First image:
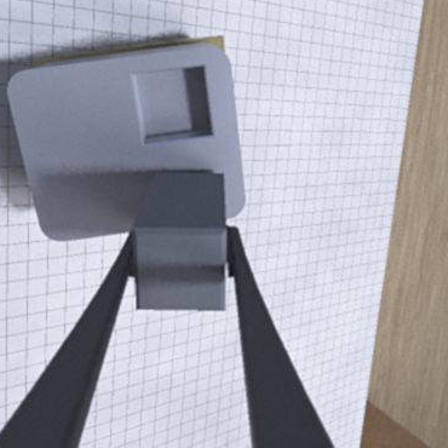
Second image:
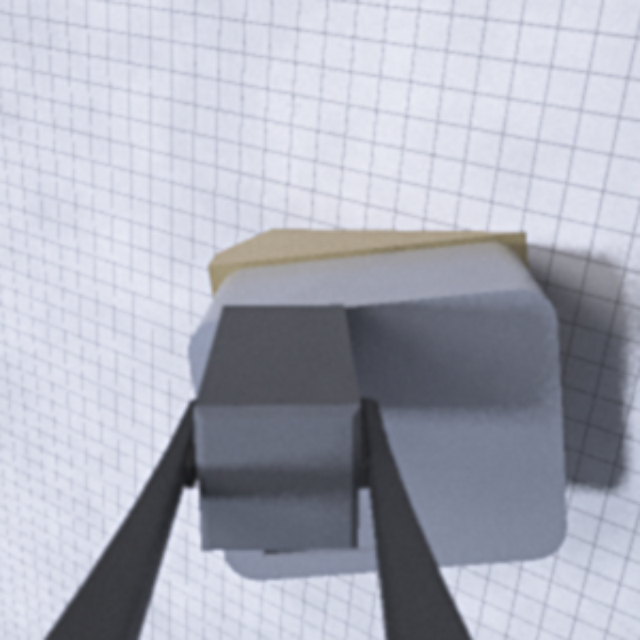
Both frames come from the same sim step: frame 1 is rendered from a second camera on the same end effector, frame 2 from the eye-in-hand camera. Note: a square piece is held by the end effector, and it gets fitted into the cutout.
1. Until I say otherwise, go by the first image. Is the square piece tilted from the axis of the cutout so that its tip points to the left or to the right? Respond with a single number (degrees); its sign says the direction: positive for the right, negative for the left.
4

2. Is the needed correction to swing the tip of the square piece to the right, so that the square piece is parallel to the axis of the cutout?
No

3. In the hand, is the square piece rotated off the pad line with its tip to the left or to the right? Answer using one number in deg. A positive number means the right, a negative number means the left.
1
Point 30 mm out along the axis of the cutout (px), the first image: (171, 124)
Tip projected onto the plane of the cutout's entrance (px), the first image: (190, 201)
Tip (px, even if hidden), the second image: (284, 358)
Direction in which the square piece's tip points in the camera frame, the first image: [0.02, -0.27, 0.96]
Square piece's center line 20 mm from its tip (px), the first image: (186, 228)

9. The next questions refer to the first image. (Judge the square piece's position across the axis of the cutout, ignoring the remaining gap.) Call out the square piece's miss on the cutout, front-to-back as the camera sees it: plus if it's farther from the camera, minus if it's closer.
+33.1 mm

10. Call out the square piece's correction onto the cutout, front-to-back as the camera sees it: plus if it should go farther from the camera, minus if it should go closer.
-33.1 mm
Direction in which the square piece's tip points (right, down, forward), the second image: [-0.02, -0.28, 0.96]
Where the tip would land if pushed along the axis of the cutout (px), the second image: (285, 354)
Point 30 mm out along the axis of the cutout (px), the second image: (301, 600)
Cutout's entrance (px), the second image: (312, 504)
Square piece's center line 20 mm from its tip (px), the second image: (282, 403)
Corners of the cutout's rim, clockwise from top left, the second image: (249, 459), (361, 449), (373, 548), (265, 556)
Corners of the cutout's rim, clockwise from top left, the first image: (132, 75), (204, 65), (212, 135), (143, 144)
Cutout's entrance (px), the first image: (173, 106)

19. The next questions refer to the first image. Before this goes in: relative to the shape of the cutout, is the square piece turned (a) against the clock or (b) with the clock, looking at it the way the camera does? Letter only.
b

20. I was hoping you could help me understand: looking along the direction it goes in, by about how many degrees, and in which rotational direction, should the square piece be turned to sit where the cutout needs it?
7° counterclockwise
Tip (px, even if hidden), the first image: (190, 203)

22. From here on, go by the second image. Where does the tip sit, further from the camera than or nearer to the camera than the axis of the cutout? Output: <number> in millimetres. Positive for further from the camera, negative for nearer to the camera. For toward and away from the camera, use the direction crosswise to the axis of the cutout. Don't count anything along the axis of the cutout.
-31.9

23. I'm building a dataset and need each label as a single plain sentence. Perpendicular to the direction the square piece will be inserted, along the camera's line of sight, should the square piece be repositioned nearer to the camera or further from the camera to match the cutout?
It should be repositioned further from the camera.
